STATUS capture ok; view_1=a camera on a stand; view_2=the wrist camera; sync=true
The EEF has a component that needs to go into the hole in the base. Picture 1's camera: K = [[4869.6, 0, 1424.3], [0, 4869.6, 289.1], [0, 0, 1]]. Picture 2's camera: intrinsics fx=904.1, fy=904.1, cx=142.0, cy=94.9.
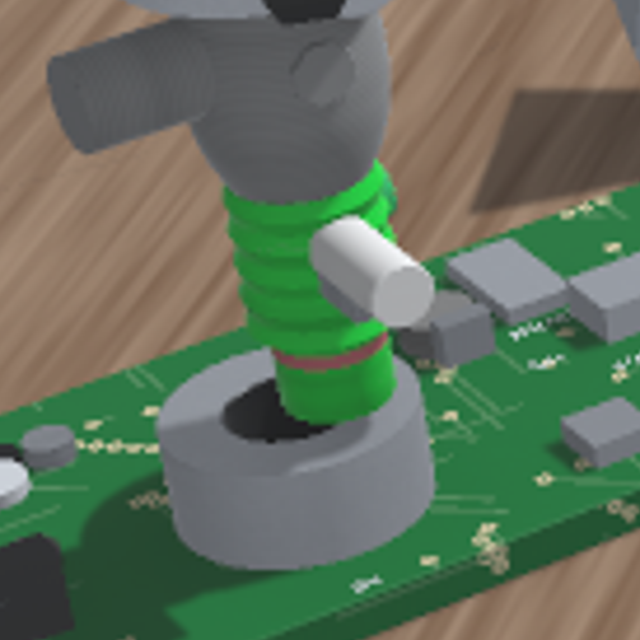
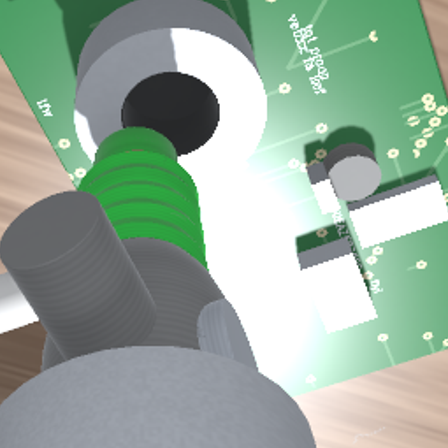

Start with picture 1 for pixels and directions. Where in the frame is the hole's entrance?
(289, 407)

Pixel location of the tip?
(339, 395)

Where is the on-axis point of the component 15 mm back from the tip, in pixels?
(308, 215)

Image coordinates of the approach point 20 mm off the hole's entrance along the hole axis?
(246, 169)

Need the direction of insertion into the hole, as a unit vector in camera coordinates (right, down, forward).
[0.04, 0.87, 0.50]

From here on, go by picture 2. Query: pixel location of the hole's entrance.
(170, 115)

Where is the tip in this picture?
(135, 161)

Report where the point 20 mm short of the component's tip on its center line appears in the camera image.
(140, 298)

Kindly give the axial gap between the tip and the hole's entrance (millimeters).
2.4

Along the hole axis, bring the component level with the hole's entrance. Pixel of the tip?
(135, 148)

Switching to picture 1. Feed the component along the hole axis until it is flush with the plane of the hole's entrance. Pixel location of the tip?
(344, 423)

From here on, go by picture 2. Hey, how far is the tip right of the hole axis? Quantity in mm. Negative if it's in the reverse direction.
-3.8

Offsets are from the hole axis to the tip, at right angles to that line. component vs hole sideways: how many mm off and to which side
3.8 mm, left

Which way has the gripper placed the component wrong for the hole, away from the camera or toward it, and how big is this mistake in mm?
Away from the camera, 3.6 mm.

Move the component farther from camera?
No
